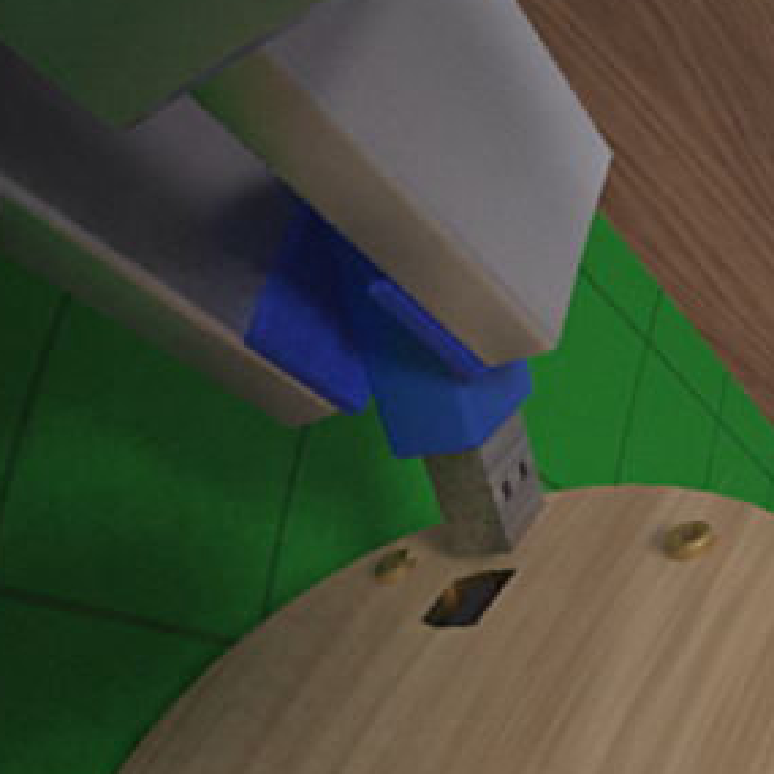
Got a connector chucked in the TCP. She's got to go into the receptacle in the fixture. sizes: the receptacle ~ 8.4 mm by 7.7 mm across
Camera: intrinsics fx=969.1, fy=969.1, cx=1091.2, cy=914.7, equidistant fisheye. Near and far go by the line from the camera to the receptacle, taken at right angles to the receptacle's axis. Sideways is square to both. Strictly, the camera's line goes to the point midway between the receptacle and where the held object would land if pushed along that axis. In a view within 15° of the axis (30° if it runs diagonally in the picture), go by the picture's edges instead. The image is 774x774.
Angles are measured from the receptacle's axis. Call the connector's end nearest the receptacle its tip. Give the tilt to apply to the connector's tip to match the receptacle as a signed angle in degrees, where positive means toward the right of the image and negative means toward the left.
+2.9°
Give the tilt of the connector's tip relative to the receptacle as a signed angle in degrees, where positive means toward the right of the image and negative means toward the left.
-2.9°
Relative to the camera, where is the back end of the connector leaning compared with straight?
Toward the camera
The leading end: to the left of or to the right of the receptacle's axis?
Right
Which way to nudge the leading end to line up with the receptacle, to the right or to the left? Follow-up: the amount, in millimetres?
Left, 5 mm
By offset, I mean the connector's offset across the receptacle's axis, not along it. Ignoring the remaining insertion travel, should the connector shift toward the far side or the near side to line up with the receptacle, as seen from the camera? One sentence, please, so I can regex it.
It should shift toward the near side.
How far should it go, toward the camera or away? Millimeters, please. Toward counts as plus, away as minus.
+6 mm
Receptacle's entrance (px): [465, 598]
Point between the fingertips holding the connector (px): [446, 291]
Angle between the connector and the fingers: 35.2°
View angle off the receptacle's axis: 62.9°
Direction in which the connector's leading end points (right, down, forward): [-0.10, 0.57, 0.82]
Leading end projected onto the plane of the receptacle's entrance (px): [504, 548]
